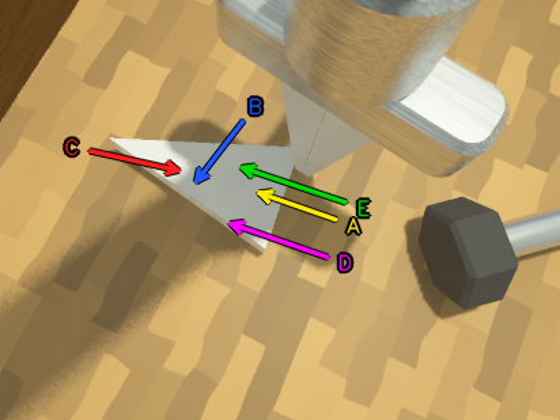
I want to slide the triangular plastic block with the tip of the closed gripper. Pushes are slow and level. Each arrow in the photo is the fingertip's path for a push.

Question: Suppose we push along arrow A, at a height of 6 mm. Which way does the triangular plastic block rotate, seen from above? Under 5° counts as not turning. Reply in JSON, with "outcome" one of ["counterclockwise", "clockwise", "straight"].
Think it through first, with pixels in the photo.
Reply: The push goes from (335, 219) to (259, 193).
In the photo, it goes mostly left.
The center of mass is at (224, 181).
The push's line passes through the center of mass.
Pushing left, through the center of mass, slides it with almost no turn.
Answer: {"outcome": "straight"}
